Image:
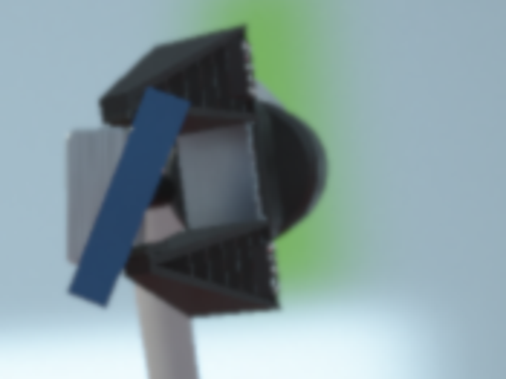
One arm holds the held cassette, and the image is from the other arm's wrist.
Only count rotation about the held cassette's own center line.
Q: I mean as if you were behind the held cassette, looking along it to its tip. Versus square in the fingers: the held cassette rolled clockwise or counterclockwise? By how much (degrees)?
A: Counterclockwise, 30 degrees

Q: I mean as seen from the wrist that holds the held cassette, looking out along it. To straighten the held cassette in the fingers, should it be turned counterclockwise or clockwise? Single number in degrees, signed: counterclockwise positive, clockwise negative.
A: -30

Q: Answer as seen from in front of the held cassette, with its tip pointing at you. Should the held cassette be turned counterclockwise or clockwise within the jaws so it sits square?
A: Counterclockwise

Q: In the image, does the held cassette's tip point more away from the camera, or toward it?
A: Toward
